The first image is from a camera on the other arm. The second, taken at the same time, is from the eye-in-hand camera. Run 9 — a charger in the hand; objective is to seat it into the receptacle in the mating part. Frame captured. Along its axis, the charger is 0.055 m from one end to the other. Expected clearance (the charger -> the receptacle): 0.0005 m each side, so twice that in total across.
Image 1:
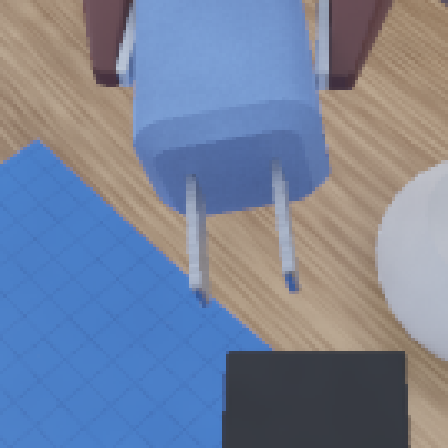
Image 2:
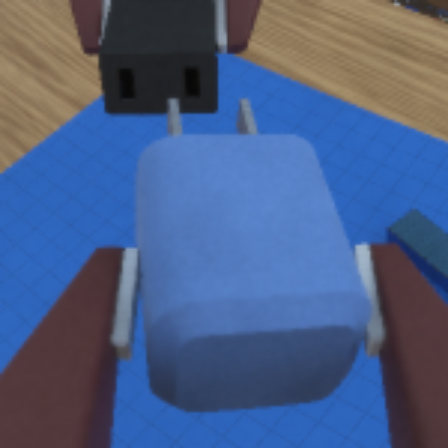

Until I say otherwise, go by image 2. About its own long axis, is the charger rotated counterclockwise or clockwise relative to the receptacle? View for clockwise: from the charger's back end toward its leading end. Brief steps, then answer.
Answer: Across its leading end, its midline runs from (167, 111) to (245, 110)
Matched to the receptacle, that would run from (167, 114) to (246, 107)
So it's rolled about 7° clockwise
Answer: Clockwise
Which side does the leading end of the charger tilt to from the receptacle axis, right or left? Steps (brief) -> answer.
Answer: Leading end at (207, 111)
50 mm back along its center line: (255, 338)
If it were straight, that would be at (209, 342)
The difference has a component of 46.1 px right
At about 7.73 px/mm, that's 46.1 / 7.73 = 6.0 mm
Its back end leans asin(6.0 / 50) = 7° that way, so its leading end points left
Answer: Left
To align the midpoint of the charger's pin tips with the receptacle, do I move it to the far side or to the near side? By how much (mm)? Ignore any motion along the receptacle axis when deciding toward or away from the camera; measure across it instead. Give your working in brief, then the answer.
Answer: Image 2: leading end at (207, 111), receptacle at (159, 84)
Image 1: leading end at (246, 291), receptacle at (315, 372)
Let g be the gap along the axis, d the offset away from image 2's camera, and s the offset to the right in image 2
s ≈ 9.2 mm
In image 2 it looks 3.9 mm out along the axis: 0.59 g + 0.8 d - 0.04 s = 3.9
In image 1 it looks 10.9 mm out along the axis: 0.94 g - 0.35 d - 0.03 s = 10.9
Solving: g = 10.9 mm, d = -2.7 mm
Answer: Far side, 2.7 mm
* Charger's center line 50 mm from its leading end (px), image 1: (224, 25)
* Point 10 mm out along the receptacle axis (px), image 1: (315, 303)
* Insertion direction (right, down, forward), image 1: [0.01, 0.81, -0.59]
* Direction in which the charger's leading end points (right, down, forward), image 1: [0.13, 0.80, -0.58]
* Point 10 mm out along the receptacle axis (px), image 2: (156, 116)
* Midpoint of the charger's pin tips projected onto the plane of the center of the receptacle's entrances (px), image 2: (207, 76)
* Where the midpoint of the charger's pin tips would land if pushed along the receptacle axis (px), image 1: (243, 367)
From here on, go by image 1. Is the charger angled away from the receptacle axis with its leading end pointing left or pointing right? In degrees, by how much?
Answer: Right, 7°
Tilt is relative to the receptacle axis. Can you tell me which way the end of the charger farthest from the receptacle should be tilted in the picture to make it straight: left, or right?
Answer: Right
